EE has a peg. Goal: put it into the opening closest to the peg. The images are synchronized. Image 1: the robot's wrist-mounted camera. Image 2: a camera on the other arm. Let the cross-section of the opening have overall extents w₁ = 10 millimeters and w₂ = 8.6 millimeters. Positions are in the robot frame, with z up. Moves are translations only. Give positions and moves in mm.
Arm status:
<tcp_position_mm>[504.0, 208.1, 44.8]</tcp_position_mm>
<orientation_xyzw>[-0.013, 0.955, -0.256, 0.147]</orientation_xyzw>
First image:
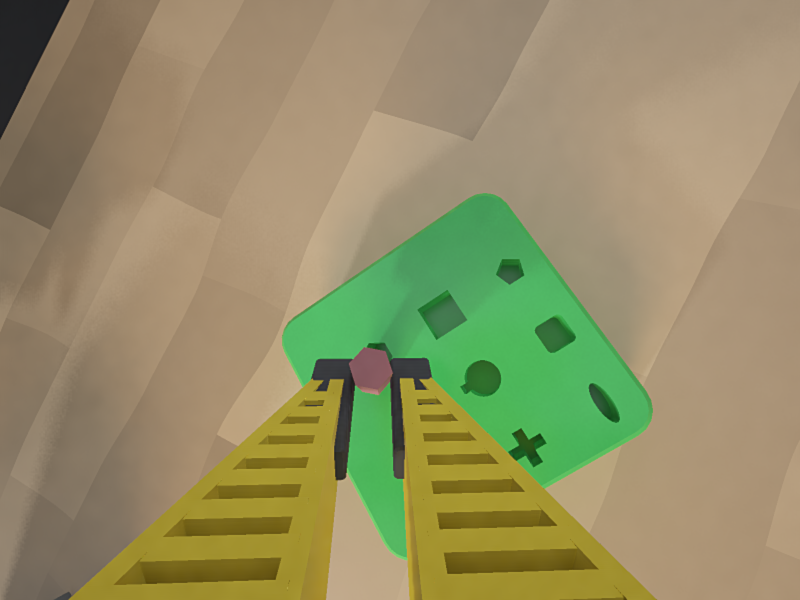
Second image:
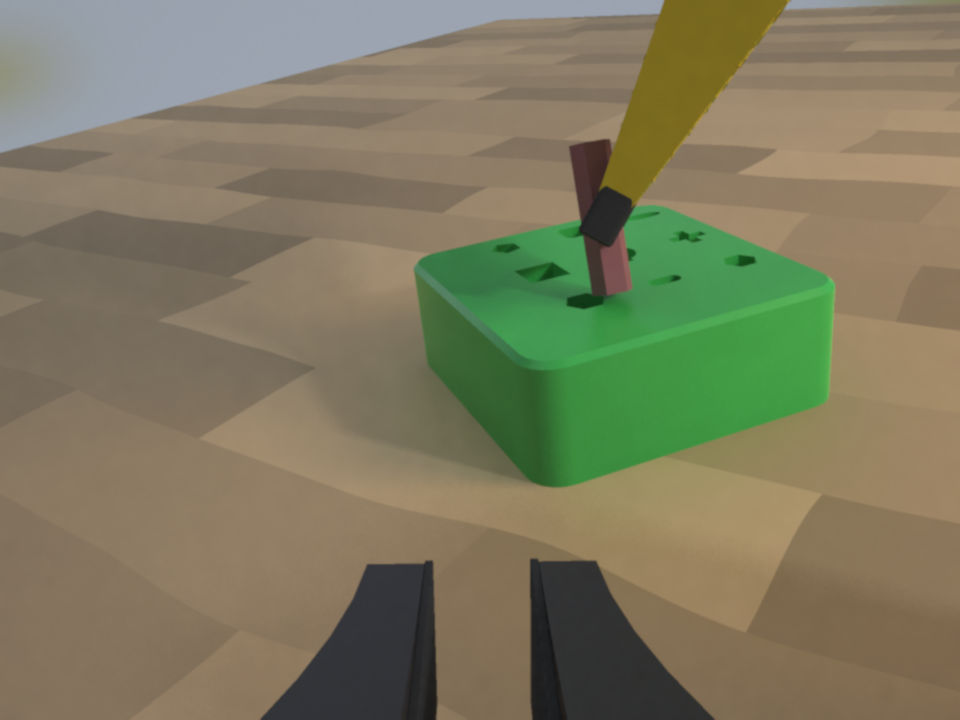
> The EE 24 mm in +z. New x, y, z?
[504.0, 208.1, 68.8]
